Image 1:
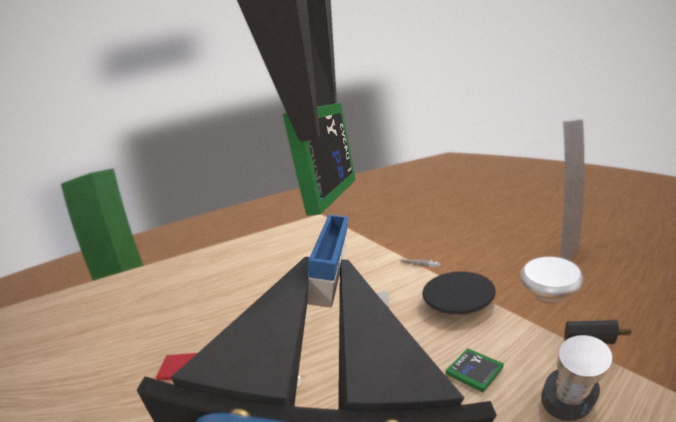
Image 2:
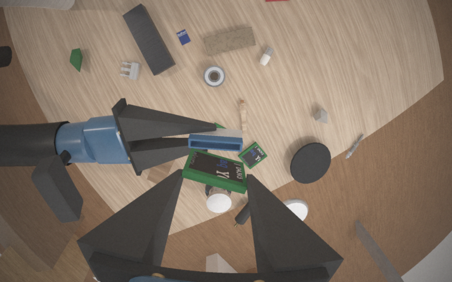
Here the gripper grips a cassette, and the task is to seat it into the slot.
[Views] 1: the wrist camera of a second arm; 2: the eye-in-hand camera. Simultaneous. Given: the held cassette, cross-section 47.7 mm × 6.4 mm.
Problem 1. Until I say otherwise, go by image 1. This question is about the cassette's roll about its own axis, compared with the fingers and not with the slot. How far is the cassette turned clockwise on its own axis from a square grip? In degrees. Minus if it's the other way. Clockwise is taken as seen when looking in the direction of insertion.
13
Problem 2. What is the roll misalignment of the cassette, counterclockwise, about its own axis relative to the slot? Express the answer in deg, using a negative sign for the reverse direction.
-13
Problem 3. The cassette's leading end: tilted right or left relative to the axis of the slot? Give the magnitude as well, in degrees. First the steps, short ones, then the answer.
Leading end at (334, 195)
30 mm back along its center line: (321, 132)
If it were straight, that would be at (339, 131)
The difference has a component of 18.1 px left
At about 2.26 px/mm, that's 18.1 / 2.26 = 8.0 mm
Its back end leans asin(8.0 / 30) = 15° that way, so its leading end points right
Final answer: 15° right
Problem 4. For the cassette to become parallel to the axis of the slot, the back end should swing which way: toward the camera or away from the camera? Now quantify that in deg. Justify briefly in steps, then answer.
If it were straight, the cassette would be seen about 72° from end-on
It's seen about 74° from end-on
Its back end leans 74 - 72 = 2° away from the camera, so its leading end points toward the camera
Final answer: 2° toward
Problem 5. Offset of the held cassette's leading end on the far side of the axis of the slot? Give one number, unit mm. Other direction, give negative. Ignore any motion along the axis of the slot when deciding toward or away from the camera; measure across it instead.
2.3
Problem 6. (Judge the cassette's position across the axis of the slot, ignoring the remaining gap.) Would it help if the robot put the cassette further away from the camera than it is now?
No
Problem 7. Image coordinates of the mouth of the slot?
(331, 235)
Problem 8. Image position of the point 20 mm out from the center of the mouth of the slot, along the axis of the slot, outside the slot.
(334, 195)
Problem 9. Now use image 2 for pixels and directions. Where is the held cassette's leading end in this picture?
(216, 158)
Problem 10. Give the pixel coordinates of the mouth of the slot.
(215, 145)
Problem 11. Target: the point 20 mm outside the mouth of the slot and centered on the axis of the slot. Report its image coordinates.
(214, 158)
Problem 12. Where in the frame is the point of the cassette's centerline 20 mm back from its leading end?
(215, 168)
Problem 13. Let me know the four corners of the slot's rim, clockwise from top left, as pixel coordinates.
(190, 140), (240, 144), (239, 150), (190, 146)
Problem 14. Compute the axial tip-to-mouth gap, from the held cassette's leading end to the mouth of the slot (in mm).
19.2
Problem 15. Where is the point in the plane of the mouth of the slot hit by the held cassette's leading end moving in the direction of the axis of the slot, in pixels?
(217, 145)
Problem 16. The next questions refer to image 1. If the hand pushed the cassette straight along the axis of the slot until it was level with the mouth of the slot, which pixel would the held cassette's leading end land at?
(331, 232)
